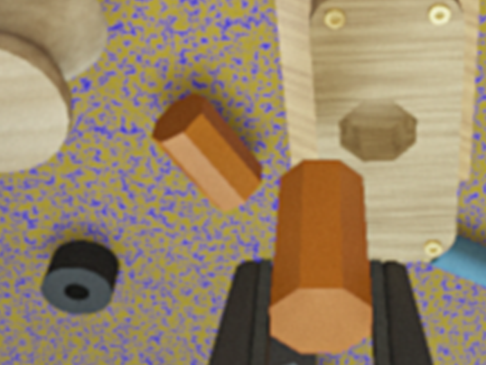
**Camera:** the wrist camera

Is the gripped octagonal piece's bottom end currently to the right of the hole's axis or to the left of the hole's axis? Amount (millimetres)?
left, 12.5 mm
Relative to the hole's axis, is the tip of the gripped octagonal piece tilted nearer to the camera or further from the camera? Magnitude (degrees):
0 degrees
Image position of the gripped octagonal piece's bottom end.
(321, 189)
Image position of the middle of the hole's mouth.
(377, 132)
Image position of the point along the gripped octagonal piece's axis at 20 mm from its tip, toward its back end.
(321, 271)
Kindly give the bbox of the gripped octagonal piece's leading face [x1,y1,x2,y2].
[279, 158, 363, 219]
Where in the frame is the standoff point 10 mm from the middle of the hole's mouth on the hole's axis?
(380, 164)
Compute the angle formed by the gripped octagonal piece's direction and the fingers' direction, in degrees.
0 degrees
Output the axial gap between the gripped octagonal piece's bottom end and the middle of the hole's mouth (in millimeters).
17.0 mm
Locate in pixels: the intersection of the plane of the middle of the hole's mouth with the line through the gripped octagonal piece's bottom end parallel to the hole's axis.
(321, 133)
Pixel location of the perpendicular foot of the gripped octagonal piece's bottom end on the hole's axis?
(383, 188)
